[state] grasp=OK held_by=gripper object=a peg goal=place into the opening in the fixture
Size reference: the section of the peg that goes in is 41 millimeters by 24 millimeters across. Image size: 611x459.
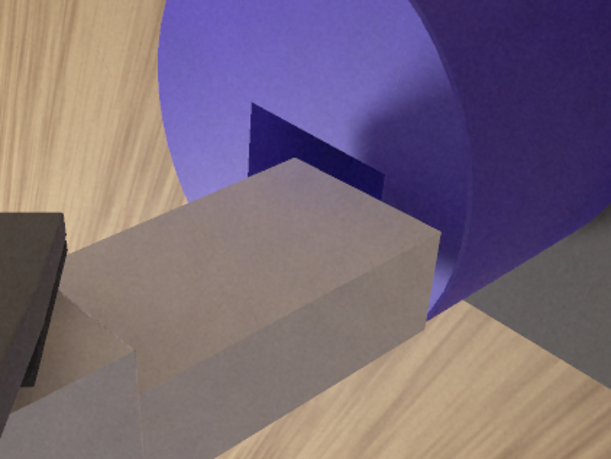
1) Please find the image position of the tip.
(358, 241)
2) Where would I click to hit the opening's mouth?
(309, 185)
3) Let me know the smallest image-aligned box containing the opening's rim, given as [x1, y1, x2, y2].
[246, 101, 385, 272]
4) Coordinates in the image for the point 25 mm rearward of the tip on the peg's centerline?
(273, 285)
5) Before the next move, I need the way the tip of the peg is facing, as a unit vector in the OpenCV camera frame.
[0.75, -0.42, 0.50]
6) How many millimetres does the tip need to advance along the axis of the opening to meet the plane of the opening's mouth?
8.4 mm
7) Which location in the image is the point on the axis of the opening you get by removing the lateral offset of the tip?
(283, 197)
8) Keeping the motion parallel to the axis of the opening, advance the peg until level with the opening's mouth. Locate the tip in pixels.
(384, 228)
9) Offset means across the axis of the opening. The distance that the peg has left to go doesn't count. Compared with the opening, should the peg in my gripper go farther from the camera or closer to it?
It should go farther from the camera.
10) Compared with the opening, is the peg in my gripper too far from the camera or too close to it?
It's too close to the camera.
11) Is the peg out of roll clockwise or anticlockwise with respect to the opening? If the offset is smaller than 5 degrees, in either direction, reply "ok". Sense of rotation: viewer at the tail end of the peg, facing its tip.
ok
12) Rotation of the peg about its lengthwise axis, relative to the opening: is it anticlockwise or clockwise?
Anticlockwise
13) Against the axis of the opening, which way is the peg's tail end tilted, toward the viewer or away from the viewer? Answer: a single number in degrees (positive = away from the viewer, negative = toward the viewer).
0.0
